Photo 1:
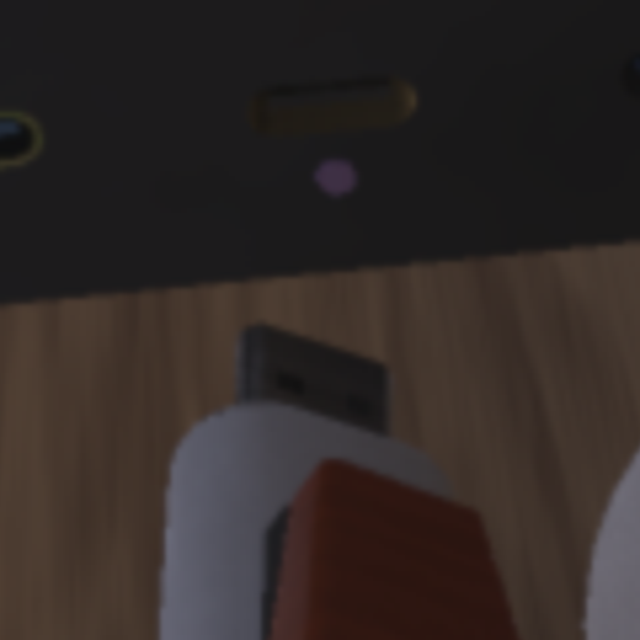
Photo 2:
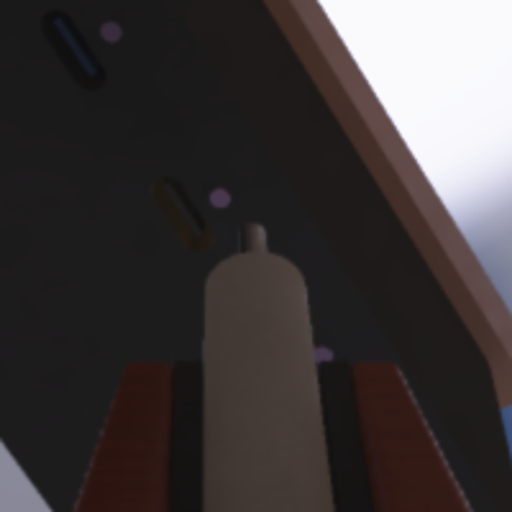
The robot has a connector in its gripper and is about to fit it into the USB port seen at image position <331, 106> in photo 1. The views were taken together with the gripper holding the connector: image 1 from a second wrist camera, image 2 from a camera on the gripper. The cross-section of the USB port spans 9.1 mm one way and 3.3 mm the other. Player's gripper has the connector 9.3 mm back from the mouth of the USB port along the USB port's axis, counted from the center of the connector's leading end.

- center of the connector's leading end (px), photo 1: (313, 355)
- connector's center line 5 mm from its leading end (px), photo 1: (314, 440)
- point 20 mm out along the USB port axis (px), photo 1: (367, 406)
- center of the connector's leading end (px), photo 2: (253, 261)
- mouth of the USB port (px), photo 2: (182, 214)
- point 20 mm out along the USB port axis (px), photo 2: (152, 364)
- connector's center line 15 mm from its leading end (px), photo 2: (261, 395)
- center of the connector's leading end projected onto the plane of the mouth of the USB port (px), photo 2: (258, 200)
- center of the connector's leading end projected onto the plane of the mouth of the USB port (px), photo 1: (301, 223)

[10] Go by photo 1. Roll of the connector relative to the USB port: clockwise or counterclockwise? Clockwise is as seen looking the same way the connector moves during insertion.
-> clockwise

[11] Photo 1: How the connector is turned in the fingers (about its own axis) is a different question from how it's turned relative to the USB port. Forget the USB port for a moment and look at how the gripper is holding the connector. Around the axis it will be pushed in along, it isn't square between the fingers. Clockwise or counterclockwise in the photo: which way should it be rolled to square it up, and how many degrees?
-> clockwise, 4 degrees

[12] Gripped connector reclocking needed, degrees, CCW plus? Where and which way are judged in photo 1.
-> -4°

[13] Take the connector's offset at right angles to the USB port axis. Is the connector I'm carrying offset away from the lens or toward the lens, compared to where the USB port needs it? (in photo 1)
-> It's offset away from the lens.

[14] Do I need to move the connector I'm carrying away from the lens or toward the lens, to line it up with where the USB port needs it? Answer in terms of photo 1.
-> I need to move it toward the lens.

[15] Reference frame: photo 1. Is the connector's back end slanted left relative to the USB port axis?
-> yes
